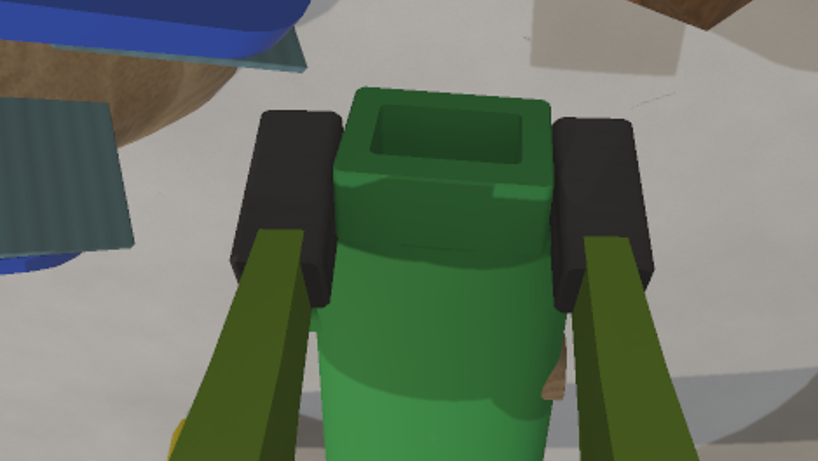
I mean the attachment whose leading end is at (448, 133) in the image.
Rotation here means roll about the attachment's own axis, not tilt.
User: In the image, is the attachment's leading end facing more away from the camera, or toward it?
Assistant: Toward

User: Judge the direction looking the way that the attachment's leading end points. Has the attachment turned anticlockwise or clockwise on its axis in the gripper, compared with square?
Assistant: Anticlockwise
